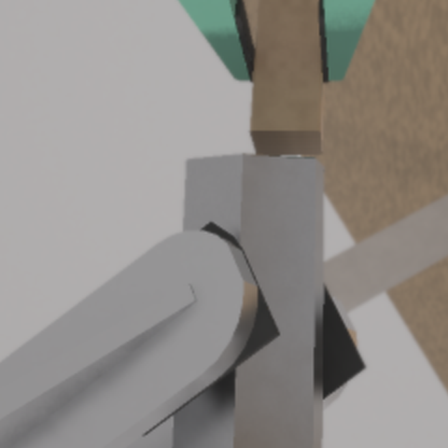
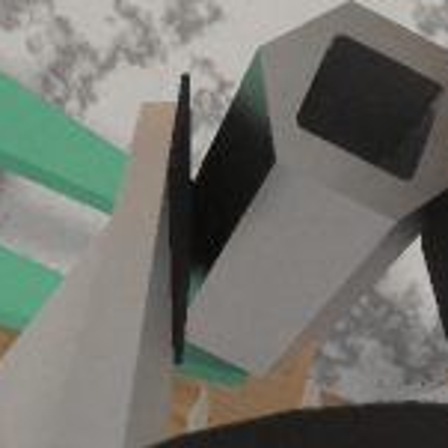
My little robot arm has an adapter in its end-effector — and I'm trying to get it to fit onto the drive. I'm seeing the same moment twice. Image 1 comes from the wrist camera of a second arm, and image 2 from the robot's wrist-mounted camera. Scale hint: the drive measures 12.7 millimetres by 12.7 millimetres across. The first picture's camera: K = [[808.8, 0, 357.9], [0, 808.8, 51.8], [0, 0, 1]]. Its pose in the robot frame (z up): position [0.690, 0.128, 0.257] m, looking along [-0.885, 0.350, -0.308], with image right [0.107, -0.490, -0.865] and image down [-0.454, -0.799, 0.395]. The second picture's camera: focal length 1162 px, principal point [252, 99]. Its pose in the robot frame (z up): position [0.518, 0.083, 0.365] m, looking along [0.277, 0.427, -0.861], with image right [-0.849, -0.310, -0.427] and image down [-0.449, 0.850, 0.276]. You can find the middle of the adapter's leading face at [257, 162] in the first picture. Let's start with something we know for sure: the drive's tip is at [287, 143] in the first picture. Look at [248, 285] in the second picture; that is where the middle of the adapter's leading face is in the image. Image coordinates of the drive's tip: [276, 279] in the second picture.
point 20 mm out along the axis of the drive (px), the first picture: [282, 252]
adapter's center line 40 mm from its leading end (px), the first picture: [251, 402]
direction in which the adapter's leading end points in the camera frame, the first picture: [0.00, -0.97, 0.25]
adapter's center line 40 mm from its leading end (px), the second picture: [344, 145]
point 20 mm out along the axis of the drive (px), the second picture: [288, 203]
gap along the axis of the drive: 4 mm
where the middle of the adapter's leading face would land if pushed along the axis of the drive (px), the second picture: [246, 300]
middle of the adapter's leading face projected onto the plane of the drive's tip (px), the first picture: [259, 138]

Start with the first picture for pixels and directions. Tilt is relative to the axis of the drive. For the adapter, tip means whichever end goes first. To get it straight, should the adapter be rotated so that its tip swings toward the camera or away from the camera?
Away from the camera

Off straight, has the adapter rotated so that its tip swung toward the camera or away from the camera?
Toward the camera

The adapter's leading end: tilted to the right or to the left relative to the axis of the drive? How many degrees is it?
left, 1.5°

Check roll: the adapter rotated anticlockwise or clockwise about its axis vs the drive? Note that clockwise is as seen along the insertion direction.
anticlockwise

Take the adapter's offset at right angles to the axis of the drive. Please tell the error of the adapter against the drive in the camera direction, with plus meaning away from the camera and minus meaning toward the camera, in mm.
-2 mm

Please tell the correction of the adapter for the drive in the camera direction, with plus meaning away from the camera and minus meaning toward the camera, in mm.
+2 mm

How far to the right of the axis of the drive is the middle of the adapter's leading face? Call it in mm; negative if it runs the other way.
-5

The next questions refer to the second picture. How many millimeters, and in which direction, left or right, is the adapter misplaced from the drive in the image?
4 mm, left

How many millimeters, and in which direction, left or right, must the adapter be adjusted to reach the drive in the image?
4 mm, right
